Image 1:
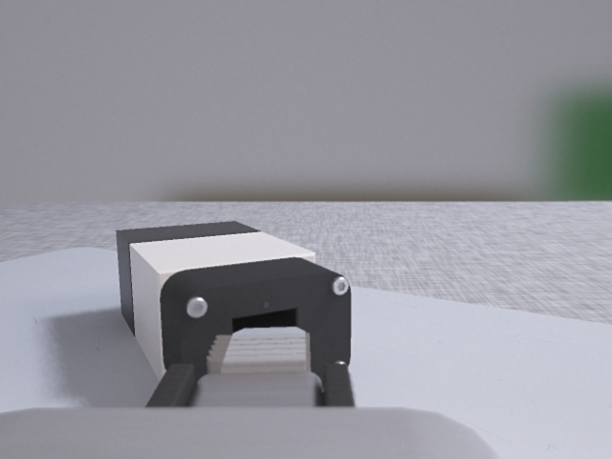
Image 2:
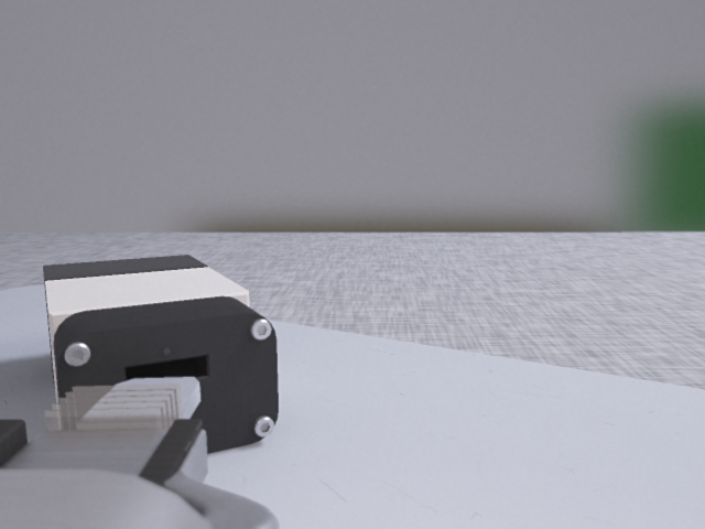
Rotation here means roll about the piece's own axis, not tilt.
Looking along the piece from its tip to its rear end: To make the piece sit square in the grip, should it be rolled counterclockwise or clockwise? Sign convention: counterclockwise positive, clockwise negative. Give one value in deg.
2

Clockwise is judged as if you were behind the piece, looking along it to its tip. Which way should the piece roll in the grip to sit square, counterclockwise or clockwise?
clockwise

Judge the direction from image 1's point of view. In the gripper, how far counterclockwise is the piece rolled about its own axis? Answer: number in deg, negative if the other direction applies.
2
